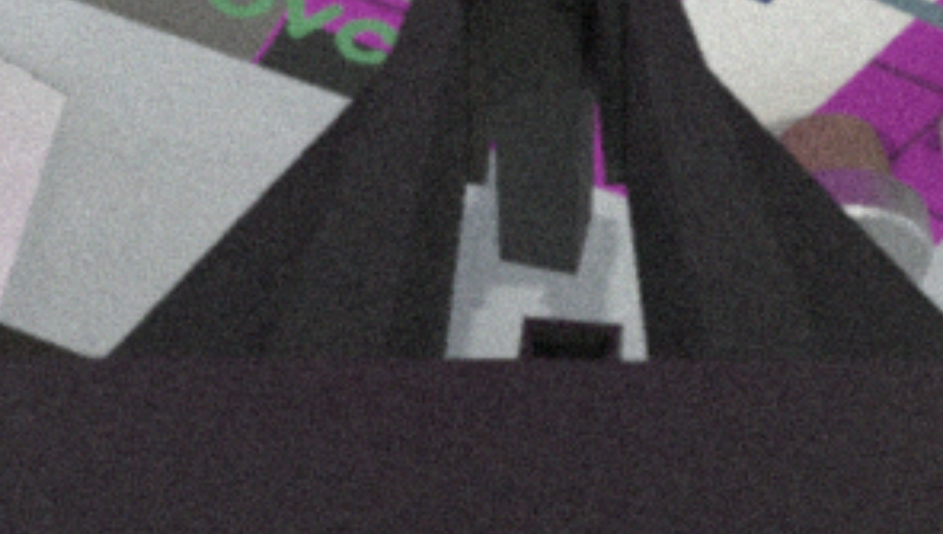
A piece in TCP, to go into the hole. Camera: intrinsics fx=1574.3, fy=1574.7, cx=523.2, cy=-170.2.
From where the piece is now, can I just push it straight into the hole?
Not yet. Turn the piece 6° counterclockwise, as seen from its tail end. Move the piece 2.3 mm right and 0.9 mm towards the camera. Then slide it straight in.
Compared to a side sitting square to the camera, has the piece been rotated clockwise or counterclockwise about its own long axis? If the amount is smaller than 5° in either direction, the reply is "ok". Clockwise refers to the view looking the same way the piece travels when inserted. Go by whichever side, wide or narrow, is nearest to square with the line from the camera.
clockwise
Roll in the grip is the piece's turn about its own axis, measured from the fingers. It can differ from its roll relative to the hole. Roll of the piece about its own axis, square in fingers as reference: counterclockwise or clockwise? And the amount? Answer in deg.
clockwise, 13°
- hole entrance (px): (567,361)
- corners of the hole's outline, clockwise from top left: (533,324), (610,331), (603,400), (523,392)
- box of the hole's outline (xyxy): [523, 324, 610, 400]
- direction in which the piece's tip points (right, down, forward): [0.01, 0.78, 0.63]
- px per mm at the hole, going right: 7.0
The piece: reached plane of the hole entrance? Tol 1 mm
no
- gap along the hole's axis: 26.9 mm
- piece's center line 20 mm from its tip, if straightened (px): (541,134)
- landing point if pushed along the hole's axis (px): (551,356)
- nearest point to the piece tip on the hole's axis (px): (563,241)
